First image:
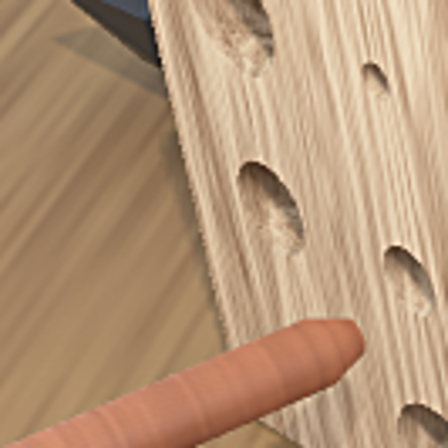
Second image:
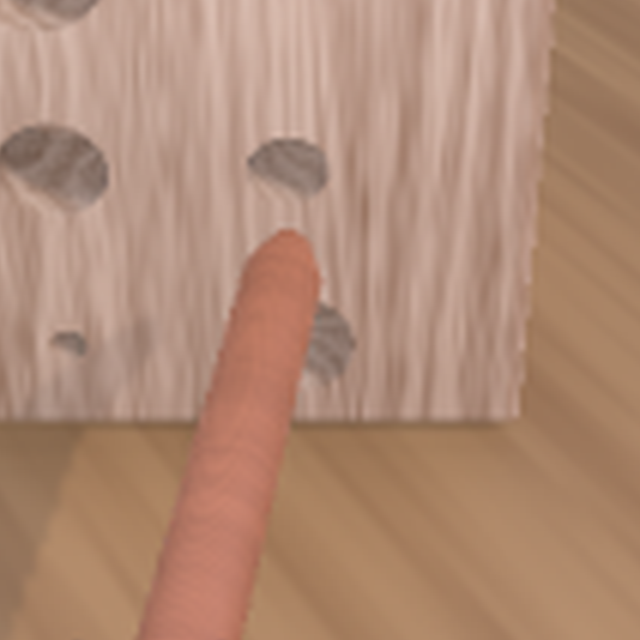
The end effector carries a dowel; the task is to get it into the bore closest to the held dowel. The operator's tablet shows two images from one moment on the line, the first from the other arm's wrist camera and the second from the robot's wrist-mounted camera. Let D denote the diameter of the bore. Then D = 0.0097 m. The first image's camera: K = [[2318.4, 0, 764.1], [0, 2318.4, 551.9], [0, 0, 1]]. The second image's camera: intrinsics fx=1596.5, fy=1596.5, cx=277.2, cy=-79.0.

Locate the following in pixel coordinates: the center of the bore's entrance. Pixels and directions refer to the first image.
(409, 281)
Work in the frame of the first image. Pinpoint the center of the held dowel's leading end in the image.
(356, 336)
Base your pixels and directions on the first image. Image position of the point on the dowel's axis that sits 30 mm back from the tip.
(133, 433)
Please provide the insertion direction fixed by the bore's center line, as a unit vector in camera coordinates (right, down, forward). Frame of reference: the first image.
[0.68, -0.49, 0.55]
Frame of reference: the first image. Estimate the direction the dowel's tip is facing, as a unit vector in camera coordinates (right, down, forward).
[0.79, -0.42, 0.45]
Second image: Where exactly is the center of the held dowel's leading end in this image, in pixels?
(290, 244)
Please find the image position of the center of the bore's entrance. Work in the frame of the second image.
(287, 170)
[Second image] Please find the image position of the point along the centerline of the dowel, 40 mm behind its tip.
(215, 538)
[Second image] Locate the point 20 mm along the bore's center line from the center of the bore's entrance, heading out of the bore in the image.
(286, 290)
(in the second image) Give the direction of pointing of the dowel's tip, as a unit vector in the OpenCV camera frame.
[0.18, -0.50, 0.85]
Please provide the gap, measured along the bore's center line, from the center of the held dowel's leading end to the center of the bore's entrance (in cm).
0.95 cm
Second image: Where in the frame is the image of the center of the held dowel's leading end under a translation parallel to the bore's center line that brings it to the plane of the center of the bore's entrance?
(290, 190)
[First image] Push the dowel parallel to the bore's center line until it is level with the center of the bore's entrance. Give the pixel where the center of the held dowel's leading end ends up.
(414, 302)
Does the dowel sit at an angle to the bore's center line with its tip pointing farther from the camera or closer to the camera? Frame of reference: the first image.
Closer
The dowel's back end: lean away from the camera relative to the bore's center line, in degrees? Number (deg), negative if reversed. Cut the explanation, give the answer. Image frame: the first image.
8
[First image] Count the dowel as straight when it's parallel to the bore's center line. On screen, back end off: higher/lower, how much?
Higher, 6°
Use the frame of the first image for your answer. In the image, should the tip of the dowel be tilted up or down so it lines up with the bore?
up
